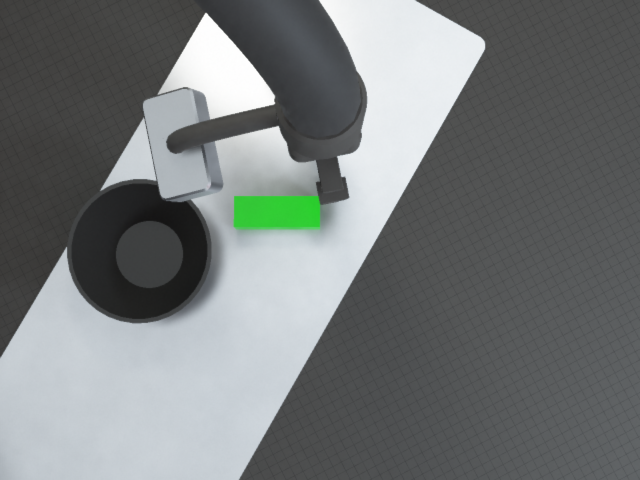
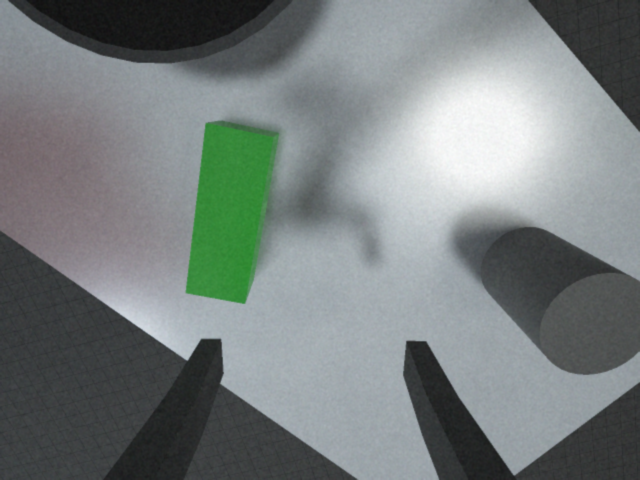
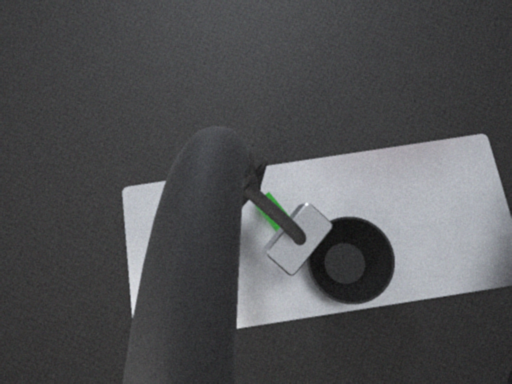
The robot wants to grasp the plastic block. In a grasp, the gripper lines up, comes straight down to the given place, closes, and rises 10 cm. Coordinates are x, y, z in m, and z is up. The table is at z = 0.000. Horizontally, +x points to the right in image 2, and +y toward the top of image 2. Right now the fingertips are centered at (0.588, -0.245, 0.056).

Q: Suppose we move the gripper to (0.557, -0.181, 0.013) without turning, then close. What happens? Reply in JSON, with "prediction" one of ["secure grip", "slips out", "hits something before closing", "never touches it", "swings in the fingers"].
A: {"prediction": "secure grip"}

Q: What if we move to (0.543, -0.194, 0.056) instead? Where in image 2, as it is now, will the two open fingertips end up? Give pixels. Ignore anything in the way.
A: (74, 223) and (278, 226)

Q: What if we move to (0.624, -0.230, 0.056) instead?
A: (318, 320) and (504, 323)

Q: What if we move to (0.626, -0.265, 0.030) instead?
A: (324, 361) and (475, 363)

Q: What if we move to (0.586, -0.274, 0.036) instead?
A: (232, 388) and (386, 389)

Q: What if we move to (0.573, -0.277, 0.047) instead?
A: (195, 412) and (357, 413)
